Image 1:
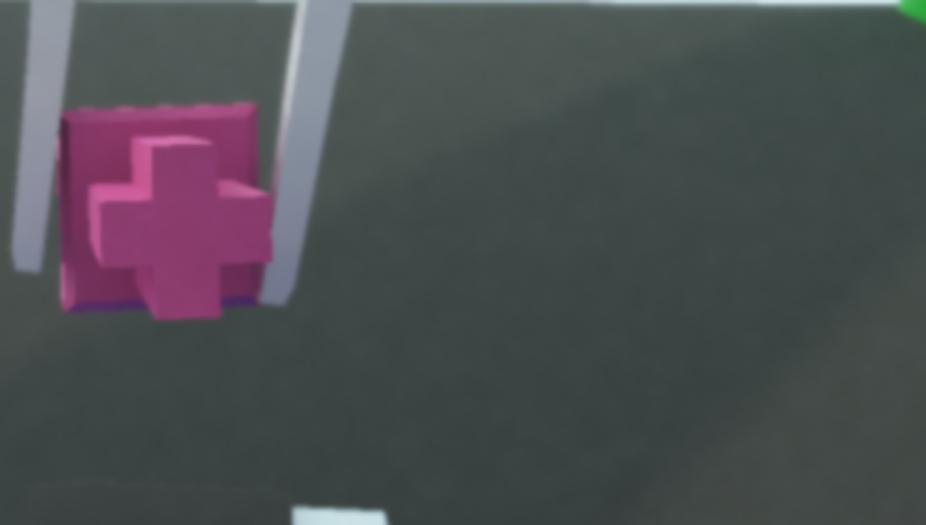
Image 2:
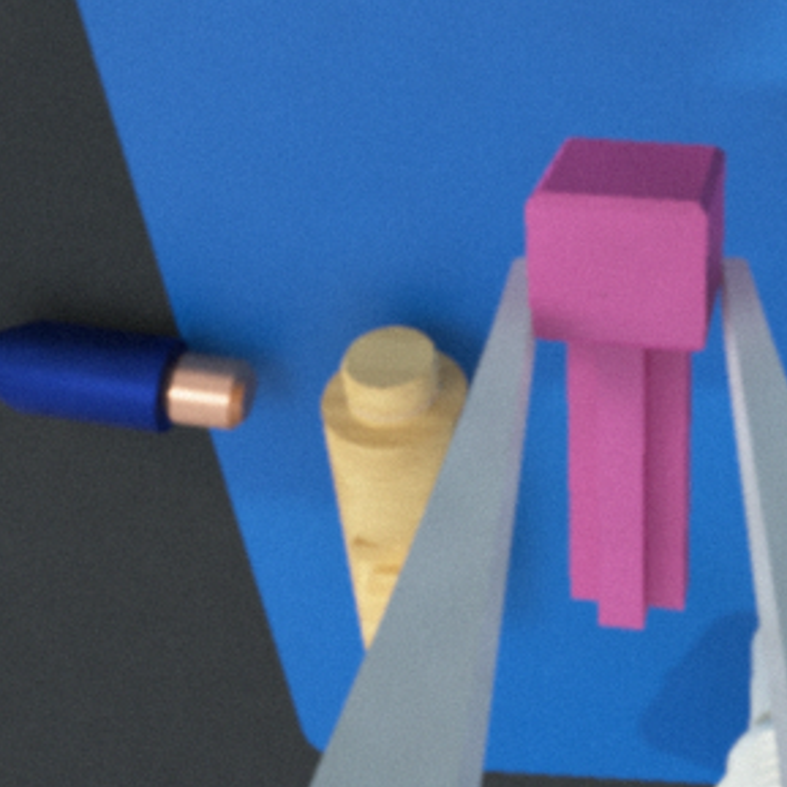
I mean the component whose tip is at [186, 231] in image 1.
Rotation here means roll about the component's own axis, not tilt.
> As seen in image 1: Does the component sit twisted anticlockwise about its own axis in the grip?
yes
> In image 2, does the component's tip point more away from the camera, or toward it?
away
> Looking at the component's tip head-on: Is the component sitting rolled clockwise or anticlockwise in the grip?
anticlockwise
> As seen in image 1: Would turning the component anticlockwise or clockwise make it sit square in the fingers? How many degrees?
clockwise, 10°
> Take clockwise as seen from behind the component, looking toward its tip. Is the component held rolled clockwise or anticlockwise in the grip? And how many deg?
clockwise, 10°
